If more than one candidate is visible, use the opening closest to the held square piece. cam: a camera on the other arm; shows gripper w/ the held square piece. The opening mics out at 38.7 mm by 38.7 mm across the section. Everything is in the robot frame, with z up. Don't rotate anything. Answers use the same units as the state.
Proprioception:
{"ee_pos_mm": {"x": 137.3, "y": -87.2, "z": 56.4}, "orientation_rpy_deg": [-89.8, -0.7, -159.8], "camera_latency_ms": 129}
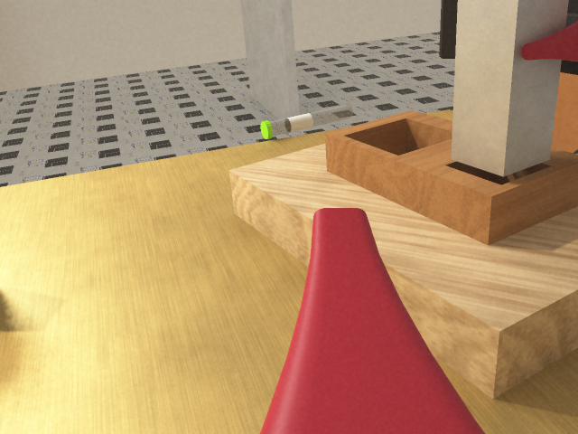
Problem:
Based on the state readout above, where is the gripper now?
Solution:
{"x": 137.3, "y": -87.2, "z": 56.4}
